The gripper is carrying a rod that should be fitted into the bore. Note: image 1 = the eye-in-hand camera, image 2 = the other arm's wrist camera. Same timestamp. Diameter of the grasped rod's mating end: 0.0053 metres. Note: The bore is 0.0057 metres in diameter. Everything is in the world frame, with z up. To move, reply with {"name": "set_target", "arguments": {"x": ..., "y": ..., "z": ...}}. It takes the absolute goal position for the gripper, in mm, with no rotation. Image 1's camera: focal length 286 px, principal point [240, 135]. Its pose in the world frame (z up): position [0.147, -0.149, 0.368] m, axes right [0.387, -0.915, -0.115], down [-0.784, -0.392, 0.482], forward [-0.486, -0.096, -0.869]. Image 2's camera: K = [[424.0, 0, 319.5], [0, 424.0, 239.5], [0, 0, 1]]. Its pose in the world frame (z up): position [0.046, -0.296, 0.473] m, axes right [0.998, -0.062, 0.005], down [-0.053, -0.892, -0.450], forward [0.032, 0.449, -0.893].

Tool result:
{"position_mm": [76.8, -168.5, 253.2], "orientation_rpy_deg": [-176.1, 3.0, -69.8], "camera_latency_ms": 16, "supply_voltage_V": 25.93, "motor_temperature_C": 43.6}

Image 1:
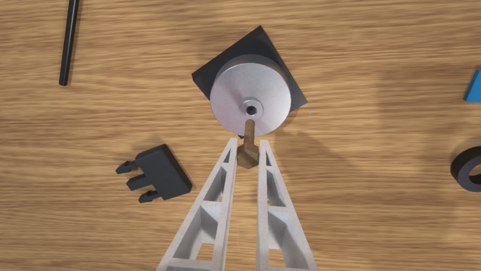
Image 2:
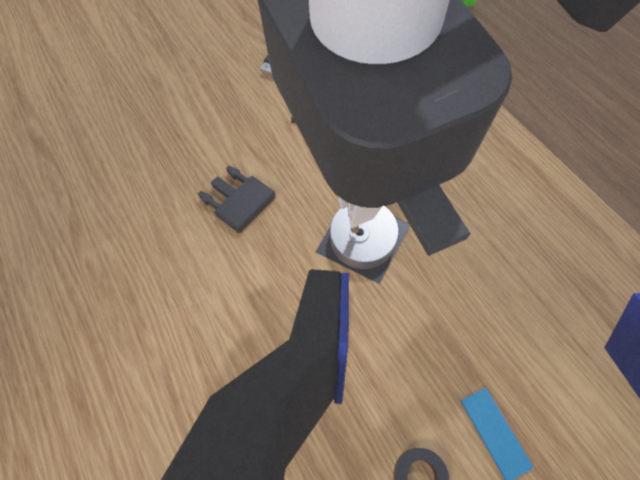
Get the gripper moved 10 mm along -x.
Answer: {"name": "set_target", "arguments": {"x": 66.8, "y": -168.5, "z": 253.2}}
